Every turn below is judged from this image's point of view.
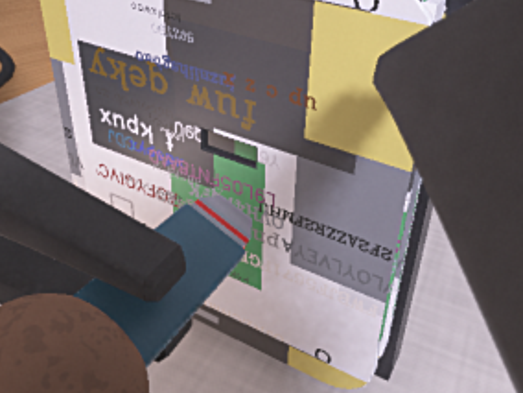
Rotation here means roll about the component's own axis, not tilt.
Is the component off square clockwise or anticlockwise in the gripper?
clockwise
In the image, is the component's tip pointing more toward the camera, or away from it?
away
